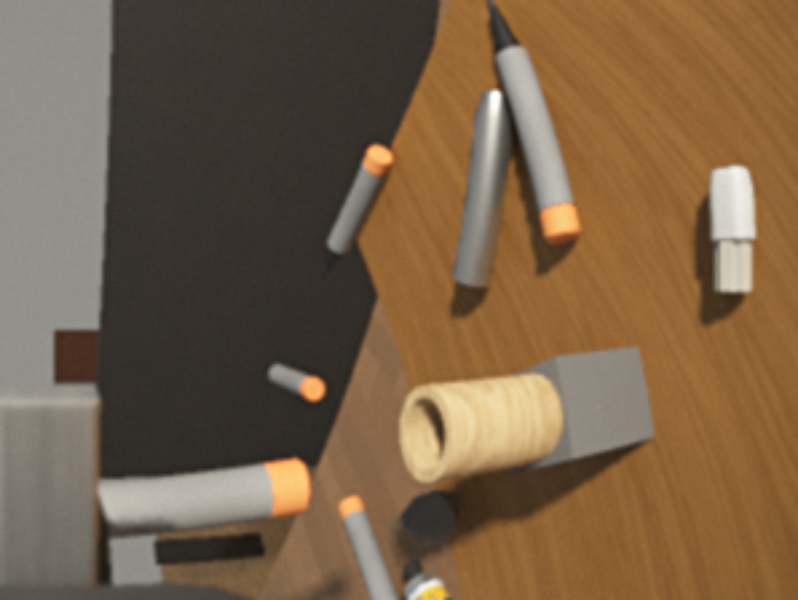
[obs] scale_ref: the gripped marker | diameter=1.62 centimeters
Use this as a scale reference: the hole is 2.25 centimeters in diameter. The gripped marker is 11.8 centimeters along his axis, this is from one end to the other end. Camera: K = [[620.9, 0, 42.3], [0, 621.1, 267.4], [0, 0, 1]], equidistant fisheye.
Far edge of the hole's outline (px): (405, 437)
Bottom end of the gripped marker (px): (300, 485)
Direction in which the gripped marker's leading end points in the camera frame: [1.00, -0.07, 0.01]
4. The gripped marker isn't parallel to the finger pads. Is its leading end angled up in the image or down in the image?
Up
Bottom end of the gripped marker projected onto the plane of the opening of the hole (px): (408, 472)
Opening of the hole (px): (424, 434)
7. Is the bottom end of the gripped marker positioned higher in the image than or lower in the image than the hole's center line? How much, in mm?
Lower, 11.2 mm
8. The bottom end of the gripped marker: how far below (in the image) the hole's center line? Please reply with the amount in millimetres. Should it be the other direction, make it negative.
11.2
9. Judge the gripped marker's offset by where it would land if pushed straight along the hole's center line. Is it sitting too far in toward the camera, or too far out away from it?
Too far out away from it
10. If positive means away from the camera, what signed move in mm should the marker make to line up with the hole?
-11.1 mm
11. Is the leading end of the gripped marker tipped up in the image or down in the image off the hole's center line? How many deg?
Up, 4 deg
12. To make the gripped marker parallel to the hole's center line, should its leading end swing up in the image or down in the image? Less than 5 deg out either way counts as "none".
none
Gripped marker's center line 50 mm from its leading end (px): (134, 508)
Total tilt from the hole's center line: 4 deg
